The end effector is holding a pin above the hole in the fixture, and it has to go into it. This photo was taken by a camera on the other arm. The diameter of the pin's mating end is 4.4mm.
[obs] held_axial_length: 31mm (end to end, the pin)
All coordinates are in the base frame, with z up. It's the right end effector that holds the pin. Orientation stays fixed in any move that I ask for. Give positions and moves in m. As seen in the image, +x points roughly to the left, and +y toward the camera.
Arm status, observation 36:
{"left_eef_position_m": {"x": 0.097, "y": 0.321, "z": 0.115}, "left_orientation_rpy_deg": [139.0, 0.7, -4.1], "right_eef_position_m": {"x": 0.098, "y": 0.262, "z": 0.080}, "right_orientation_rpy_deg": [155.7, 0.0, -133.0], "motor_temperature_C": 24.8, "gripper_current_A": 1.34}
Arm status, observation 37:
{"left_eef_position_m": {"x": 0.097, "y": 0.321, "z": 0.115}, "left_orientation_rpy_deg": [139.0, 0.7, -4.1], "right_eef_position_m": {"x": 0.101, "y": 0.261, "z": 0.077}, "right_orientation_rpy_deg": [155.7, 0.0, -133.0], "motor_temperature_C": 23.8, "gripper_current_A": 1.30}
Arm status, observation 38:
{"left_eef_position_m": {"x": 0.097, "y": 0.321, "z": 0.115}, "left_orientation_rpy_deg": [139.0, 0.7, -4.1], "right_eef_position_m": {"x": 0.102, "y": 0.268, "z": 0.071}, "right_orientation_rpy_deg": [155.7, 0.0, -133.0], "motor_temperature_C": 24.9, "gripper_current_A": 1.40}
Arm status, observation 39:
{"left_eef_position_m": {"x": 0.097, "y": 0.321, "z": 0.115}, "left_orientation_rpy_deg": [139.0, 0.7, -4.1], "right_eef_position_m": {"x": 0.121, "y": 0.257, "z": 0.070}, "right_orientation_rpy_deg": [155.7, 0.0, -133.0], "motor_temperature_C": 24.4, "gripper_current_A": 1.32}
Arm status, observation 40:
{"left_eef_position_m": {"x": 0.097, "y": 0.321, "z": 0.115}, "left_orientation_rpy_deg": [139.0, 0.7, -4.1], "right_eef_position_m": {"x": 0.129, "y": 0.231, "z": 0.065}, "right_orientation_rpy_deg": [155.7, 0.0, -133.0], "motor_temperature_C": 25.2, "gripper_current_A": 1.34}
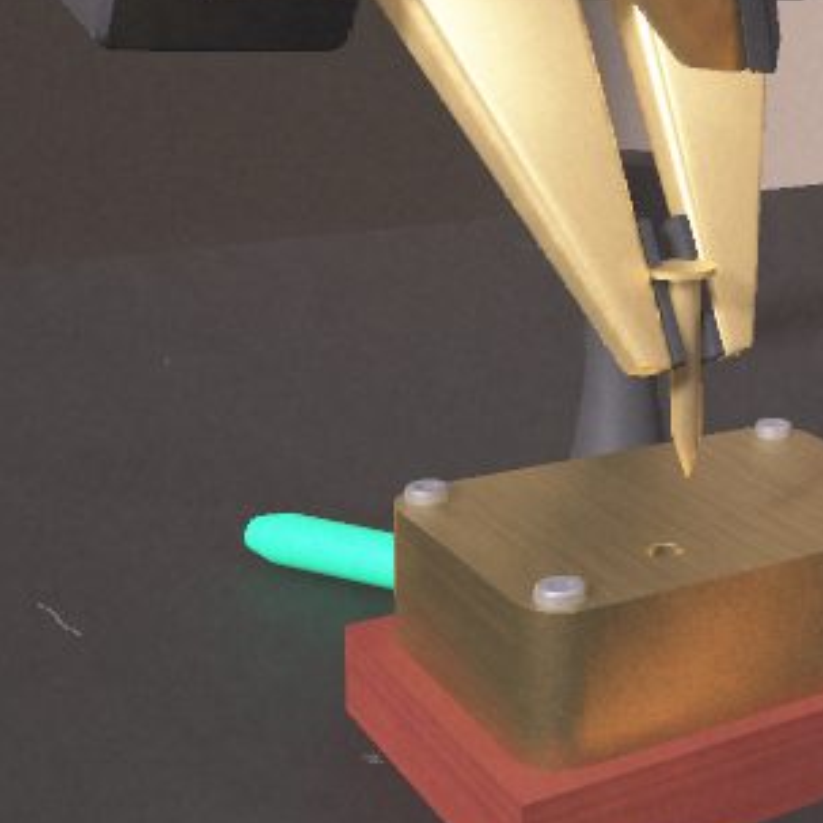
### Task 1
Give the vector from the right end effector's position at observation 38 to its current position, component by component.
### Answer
{"x": 0.027, "y": -0.037, "z": -0.006}

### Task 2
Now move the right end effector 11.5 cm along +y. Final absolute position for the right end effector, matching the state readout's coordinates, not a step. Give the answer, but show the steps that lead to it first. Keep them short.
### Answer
Now at {"x": 0.129, "y": 0.231, "z": 0.065}
Move by {"x": 0.000, "y": 0.115, "z": 0.000}
x: 0.129 + 0.000 = 0.129
y: 0.231 + 0.115 = 0.346
z: 0.065 + 0.000 = 0.065
Answer: {"x": 0.129, "y": 0.346, "z": 0.065}
